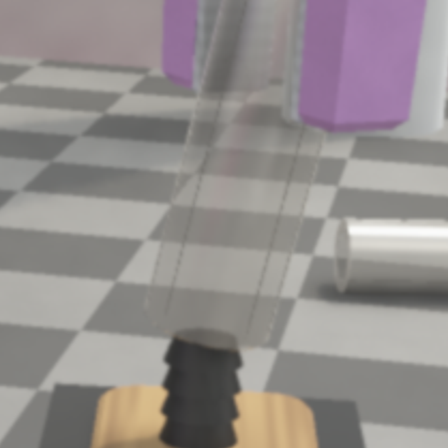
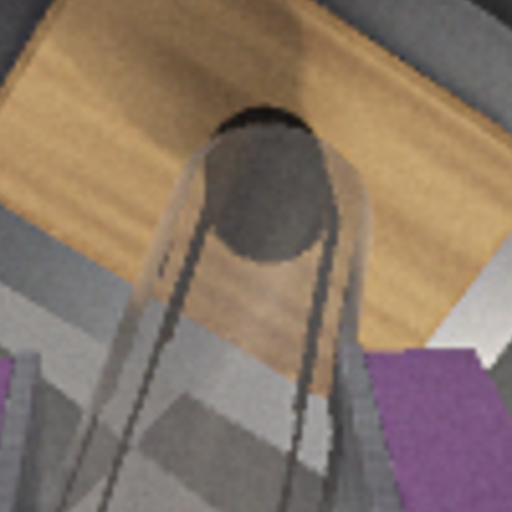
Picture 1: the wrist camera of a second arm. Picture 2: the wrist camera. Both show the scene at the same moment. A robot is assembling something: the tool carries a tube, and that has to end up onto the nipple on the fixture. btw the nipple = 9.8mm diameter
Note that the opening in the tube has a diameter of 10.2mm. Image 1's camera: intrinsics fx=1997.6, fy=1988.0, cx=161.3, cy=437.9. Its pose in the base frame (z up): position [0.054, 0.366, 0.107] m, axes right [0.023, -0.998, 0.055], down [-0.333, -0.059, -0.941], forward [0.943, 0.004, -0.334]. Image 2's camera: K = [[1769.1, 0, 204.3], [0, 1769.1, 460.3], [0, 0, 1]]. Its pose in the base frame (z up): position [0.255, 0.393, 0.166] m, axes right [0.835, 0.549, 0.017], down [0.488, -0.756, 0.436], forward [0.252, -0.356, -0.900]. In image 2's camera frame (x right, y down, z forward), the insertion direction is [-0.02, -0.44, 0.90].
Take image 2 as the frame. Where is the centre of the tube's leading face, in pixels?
[270, 221]
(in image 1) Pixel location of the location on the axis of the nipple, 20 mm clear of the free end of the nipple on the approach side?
[215, 172]
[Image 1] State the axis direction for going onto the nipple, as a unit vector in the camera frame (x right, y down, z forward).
[-0.05, 0.94, 0.33]
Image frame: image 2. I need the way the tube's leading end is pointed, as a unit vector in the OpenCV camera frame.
[0.14, -0.53, 0.84]
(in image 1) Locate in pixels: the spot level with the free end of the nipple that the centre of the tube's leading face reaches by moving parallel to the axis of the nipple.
[205, 337]
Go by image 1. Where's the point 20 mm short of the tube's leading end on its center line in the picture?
[247, 167]
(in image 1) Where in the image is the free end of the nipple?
[204, 336]
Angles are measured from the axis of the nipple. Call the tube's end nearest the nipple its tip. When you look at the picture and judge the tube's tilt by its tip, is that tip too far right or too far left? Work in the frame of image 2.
The tip is too far right.
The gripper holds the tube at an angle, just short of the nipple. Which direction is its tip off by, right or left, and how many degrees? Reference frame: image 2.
Right, 10 degrees
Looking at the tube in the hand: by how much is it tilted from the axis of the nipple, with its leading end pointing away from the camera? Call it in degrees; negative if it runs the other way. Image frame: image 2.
-5
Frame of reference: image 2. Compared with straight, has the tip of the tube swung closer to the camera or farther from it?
closer
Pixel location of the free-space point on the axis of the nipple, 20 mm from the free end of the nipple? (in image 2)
[287, 312]
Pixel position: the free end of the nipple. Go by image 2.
[272, 215]
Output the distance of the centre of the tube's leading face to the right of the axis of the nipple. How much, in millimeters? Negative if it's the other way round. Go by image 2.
-0.2
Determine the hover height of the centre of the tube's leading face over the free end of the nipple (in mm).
1.6 mm
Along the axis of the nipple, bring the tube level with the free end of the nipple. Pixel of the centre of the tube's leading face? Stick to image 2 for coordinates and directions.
[269, 214]
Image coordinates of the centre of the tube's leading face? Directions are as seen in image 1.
[205, 324]
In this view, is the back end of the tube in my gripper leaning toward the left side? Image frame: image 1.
No
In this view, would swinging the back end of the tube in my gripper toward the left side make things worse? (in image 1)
No
